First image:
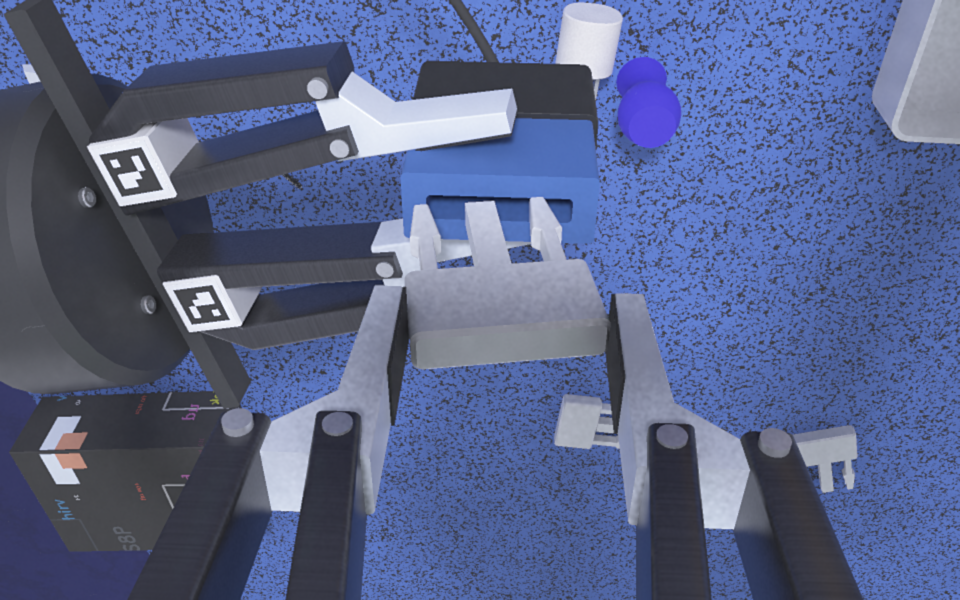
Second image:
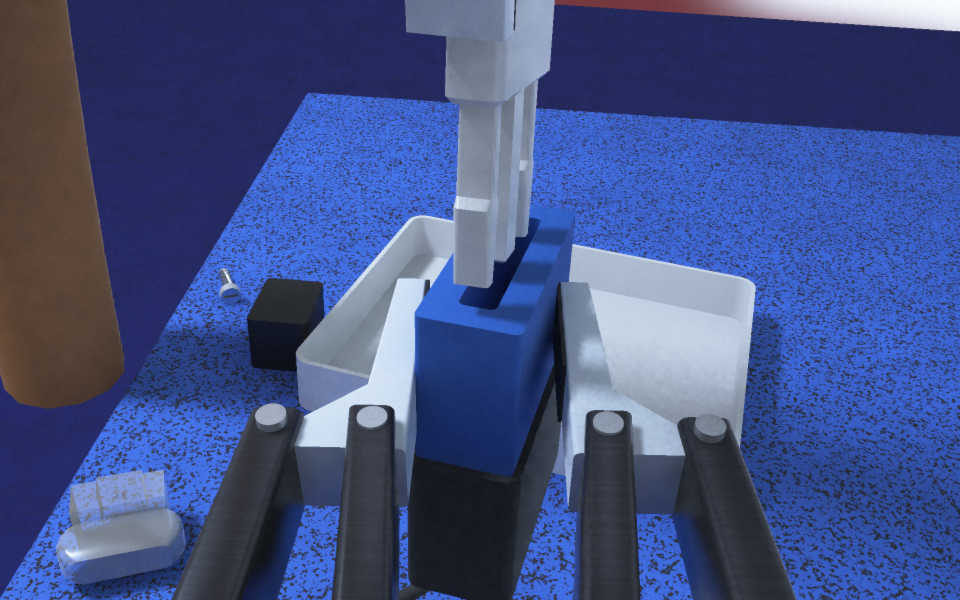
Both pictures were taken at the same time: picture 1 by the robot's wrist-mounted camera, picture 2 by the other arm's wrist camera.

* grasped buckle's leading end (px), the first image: (479, 212)
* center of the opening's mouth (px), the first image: (499, 209)
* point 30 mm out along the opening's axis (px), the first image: (495, 286)
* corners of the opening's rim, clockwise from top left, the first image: (425, 194), (573, 199), (571, 223), (426, 218)
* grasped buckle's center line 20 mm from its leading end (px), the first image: (490, 259)
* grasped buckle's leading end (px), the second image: (493, 255)
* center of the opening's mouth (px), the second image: (503, 258)
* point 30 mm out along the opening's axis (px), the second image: (512, 91)
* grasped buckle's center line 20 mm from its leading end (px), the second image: (499, 138)
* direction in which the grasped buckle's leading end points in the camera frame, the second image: [-0.04, 0.92, 0.38]
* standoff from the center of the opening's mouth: 2.7 mm
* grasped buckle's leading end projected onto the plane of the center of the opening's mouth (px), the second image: (492, 269)
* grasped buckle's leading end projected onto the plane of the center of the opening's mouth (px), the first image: (479, 205)

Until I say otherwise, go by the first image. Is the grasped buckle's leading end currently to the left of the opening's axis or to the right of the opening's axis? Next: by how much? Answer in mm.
4.5 mm left

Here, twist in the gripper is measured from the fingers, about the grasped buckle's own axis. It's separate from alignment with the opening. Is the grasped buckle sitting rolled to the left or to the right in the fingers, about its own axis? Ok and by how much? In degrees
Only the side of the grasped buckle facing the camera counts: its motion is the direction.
1° left

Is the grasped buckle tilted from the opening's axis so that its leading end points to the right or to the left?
left

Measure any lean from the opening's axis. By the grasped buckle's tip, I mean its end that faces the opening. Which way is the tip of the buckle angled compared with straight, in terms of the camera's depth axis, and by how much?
Away from the camera, 3°

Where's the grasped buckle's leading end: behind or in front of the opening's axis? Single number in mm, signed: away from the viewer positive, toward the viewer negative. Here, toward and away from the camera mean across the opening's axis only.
-0.5

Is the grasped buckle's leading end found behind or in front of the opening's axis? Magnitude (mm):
0.5 mm in front
